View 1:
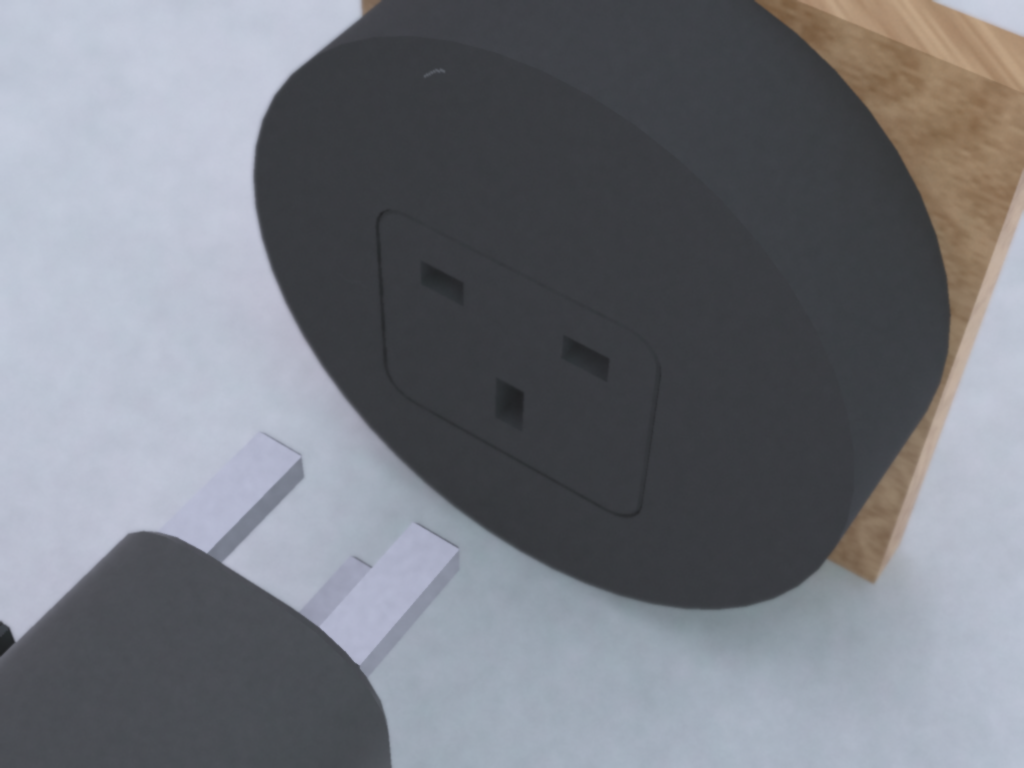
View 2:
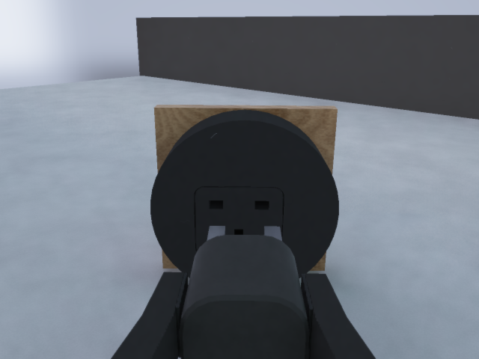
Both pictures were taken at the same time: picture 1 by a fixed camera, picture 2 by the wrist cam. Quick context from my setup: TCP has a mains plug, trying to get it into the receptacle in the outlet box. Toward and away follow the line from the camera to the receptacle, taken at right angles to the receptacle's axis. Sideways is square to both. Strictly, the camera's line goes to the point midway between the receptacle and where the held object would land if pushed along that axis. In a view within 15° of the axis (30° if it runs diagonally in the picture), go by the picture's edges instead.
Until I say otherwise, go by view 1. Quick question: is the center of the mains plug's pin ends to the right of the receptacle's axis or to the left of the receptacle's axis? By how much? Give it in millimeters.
right, 1.2 mm

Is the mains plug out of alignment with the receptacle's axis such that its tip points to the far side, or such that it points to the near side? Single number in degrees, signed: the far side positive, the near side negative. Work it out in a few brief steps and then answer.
If it were straight, the mains plug would be seen about 65° from end-on
It's seen about 65° from end-on
Its tail end leans 65 - 65 = 0°
So: 0

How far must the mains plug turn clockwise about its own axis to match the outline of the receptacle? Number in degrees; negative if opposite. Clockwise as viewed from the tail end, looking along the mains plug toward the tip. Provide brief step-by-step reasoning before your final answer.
Across its tip, its midline runs from (271, 487) to (462, 603)
Matched to the receptacle, that would run from (271, 487) to (462, 603)
So it's rolled about 0°
So: 0

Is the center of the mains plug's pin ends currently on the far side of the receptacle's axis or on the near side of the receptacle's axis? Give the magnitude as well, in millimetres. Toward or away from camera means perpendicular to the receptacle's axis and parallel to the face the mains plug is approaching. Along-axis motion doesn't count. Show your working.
View 1: tip at (364, 543), receptacle at (510, 368)
View 2: tip at (244, 251), receptacle at (238, 223)
Let g be the gap along the axis, d the offset away from view 1's camera, and s the offset to the right in view 1
s ≈ 1.2 mm
In view 1 it looks 26.7 mm out along the axis: 0.84 g + 0.54 d = 26.7
In view 2 it looks 11.4 mm out along the axis: 0.42 g + 0.83 d + 0.36 s = 11.4
Solving: g = 34.5 mm, d = -4.3 mm
So: near side, 4.3 mm
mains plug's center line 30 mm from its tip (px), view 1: (192, 733)
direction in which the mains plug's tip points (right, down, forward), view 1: [0.57, -0.62, 0.54]
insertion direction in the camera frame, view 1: [0.57, -0.62, 0.54]
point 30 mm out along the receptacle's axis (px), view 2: (237, 252)
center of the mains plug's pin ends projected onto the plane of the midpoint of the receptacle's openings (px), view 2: (244, 216)
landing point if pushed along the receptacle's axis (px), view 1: (529, 362)

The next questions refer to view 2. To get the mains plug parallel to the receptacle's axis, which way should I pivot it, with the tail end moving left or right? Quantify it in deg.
0°
